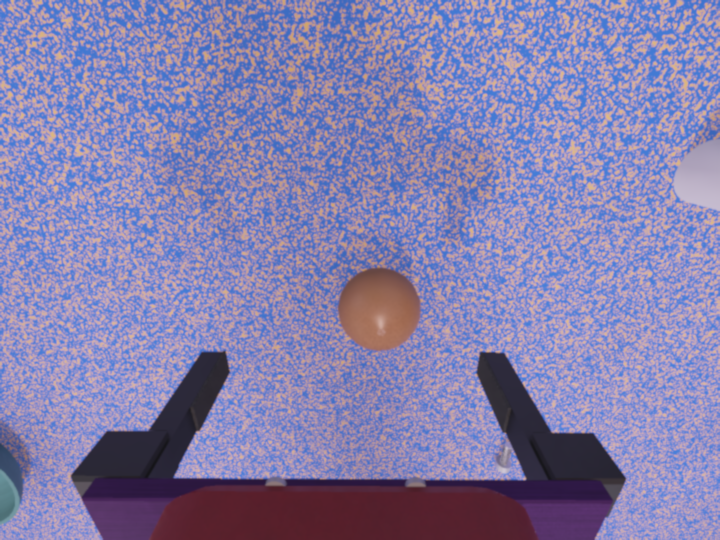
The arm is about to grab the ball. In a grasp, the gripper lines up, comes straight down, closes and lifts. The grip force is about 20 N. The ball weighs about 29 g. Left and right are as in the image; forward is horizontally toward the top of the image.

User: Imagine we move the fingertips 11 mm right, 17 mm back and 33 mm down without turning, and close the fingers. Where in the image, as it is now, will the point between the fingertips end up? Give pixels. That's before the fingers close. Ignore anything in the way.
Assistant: [374, 346]

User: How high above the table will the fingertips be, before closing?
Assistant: 34 mm

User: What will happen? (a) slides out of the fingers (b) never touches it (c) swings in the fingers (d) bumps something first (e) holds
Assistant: a
